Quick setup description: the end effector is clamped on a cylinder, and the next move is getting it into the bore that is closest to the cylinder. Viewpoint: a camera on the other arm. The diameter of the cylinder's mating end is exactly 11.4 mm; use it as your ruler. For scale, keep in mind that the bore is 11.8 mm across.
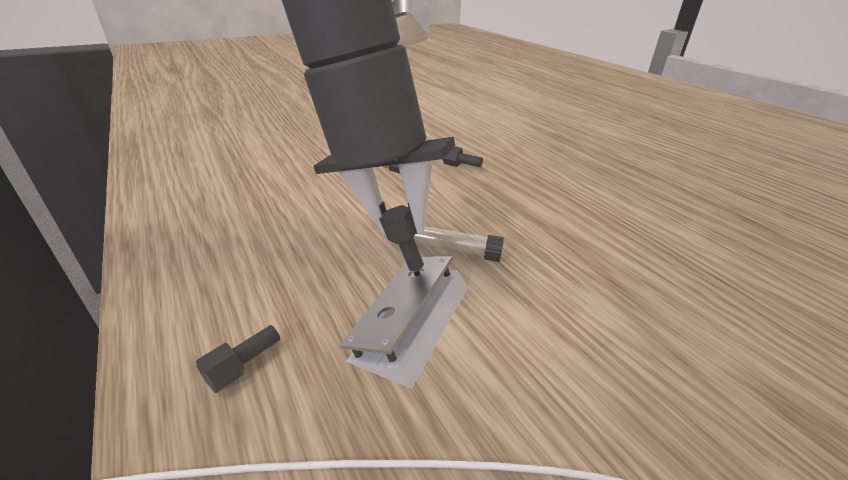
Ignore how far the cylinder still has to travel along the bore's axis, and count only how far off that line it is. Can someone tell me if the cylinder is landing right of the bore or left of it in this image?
It's landing right of it.
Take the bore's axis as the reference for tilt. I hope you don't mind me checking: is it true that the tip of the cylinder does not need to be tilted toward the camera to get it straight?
No
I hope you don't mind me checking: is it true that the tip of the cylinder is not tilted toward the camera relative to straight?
Yes
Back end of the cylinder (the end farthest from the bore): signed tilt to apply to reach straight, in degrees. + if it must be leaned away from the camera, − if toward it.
3°
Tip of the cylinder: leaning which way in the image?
Right
